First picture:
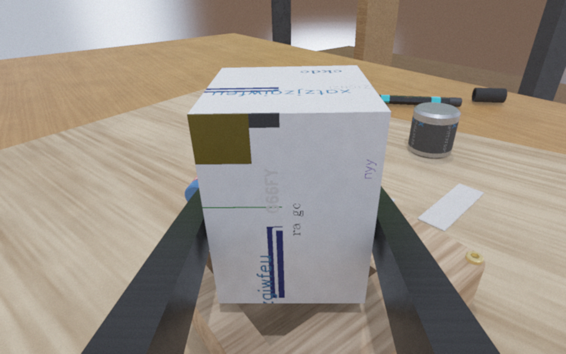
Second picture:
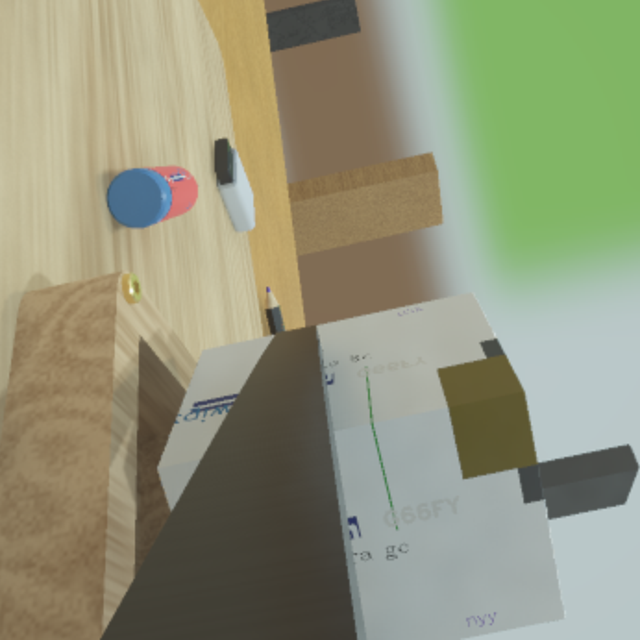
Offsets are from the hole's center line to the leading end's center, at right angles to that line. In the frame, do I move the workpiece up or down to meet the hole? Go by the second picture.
up

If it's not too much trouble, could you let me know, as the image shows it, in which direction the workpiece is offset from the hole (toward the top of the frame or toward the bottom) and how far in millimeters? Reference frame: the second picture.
Toward the bottom of the frame, 3 mm
